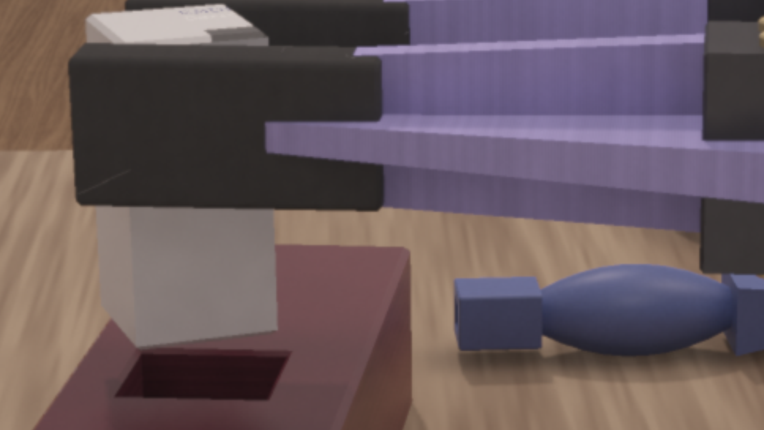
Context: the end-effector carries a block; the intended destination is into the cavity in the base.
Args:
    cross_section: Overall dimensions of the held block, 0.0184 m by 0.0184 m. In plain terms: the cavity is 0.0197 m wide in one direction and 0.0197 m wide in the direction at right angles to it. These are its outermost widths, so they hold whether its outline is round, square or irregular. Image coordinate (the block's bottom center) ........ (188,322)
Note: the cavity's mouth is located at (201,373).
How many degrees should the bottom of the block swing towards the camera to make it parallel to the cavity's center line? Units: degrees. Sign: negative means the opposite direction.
1
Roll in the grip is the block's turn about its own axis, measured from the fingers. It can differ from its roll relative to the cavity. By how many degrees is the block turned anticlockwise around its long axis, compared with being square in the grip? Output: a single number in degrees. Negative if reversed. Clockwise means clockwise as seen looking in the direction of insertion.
25
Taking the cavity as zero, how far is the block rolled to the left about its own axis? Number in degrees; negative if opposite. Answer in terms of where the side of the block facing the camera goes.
-25
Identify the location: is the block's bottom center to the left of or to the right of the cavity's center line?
Left
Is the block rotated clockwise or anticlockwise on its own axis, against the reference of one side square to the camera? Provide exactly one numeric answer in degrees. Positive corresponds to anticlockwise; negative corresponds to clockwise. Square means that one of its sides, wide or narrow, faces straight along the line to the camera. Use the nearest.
15
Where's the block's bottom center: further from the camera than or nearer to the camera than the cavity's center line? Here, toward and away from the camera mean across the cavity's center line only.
Nearer
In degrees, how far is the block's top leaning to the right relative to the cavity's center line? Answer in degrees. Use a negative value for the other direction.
0
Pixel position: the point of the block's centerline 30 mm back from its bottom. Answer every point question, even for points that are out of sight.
(178,95)
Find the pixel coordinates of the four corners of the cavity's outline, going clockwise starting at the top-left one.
(141,348), (287,352), (264,399), (111,395)
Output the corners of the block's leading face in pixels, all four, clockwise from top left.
(107,311), (233,296), (270,334), (140,349)
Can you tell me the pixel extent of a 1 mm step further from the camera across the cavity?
2.4
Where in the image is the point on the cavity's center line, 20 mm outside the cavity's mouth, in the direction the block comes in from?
(195,225)
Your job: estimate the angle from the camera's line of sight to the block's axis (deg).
72°
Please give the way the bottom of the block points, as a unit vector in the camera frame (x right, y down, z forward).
[-0.01, 0.94, 0.34]
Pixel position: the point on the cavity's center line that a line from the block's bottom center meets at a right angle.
(199,319)
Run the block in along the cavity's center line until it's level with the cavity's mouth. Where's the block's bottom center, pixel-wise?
(190,376)
